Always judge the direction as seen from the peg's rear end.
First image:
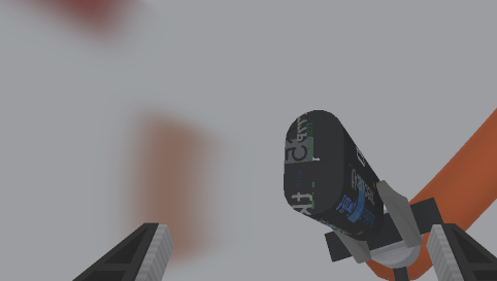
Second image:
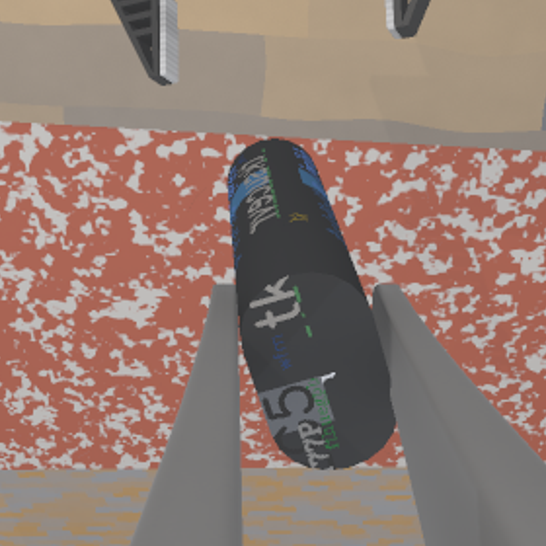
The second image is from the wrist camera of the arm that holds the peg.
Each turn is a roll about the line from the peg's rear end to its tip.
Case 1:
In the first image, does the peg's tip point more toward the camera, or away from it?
toward
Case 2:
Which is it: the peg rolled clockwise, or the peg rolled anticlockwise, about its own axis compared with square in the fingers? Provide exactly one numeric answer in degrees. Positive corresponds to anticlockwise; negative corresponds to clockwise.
+17.1
